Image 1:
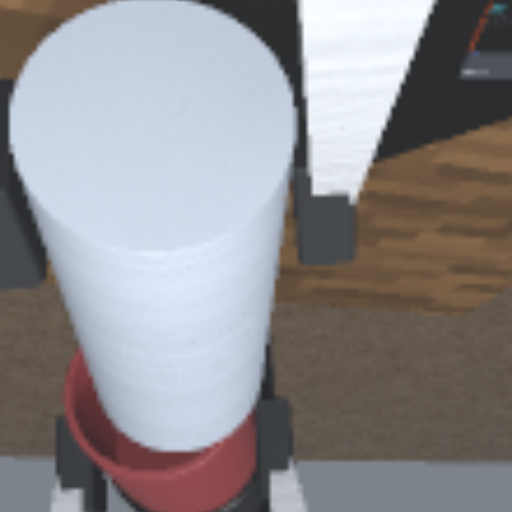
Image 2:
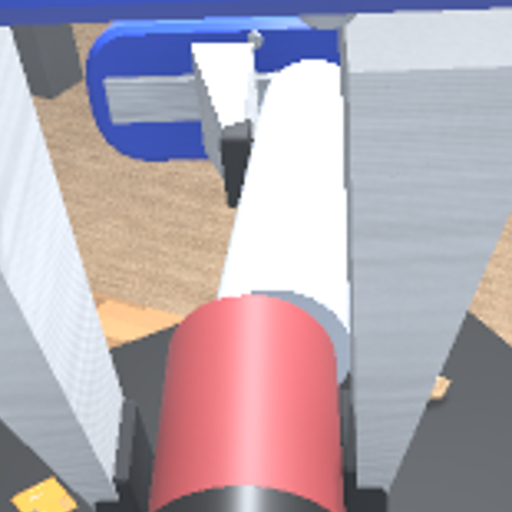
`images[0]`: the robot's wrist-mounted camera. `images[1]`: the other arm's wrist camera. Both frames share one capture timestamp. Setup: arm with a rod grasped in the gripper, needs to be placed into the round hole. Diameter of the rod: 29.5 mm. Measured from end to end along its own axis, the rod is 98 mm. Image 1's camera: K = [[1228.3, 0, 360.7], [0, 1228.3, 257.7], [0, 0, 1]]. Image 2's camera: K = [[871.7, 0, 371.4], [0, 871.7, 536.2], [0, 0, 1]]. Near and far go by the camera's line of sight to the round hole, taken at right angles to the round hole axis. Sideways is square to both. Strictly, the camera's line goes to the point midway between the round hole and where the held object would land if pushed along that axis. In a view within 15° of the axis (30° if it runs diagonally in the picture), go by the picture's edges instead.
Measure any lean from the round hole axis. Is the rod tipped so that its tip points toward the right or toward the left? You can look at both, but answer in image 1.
Its tip points toward the left.
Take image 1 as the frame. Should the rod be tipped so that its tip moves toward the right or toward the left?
Its tip should move toward the right.
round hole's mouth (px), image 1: [154, 388]
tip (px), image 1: [179, 370]
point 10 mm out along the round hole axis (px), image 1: [146, 375]
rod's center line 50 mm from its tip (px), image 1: [170, 275]
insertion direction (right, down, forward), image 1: [-0.02, 0.34, 0.94]
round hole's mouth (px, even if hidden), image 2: [253, 363]
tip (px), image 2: [280, 349]
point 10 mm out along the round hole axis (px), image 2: [254, 330]
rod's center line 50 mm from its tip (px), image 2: [301, 214]
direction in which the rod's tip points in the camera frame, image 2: [-0.03, 0.78, -0.62]
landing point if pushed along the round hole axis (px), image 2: [280, 368]
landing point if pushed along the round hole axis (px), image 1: [183, 377]
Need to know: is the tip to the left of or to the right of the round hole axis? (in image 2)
right
